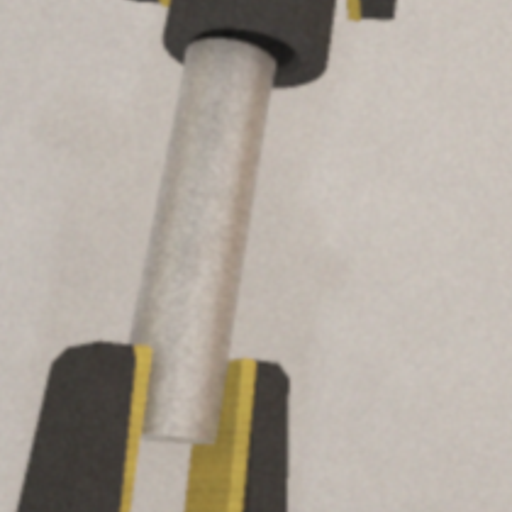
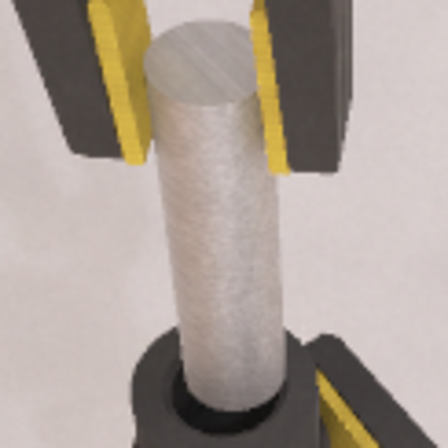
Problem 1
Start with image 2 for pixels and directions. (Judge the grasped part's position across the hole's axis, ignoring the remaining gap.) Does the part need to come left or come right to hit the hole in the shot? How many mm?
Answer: Left, 1 mm
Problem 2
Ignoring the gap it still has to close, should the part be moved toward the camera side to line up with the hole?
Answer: Yes
